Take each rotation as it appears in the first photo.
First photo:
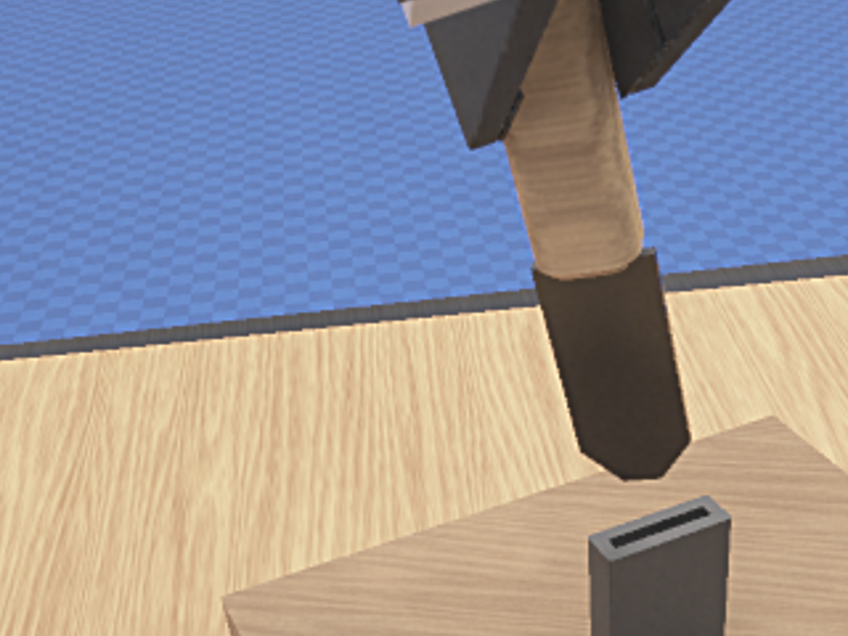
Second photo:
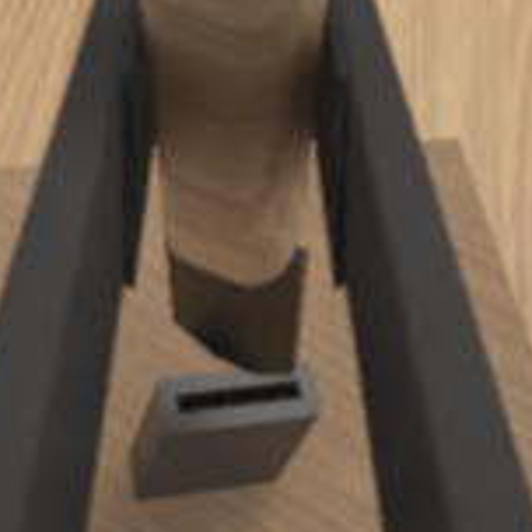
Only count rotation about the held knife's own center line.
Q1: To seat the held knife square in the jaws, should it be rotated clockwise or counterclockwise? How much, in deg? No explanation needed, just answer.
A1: 24.6 deg counterclockwise

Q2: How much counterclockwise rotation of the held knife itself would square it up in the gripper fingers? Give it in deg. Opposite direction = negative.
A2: +24.6

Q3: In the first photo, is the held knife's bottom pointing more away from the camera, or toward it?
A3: away

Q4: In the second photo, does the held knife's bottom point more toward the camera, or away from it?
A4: away
